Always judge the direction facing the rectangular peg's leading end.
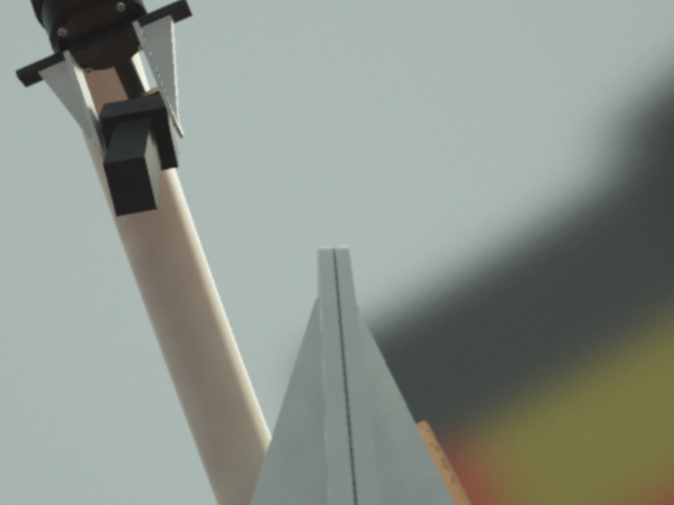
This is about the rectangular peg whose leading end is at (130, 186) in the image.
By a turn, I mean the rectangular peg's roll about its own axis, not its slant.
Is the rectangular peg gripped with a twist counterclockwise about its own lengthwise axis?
No
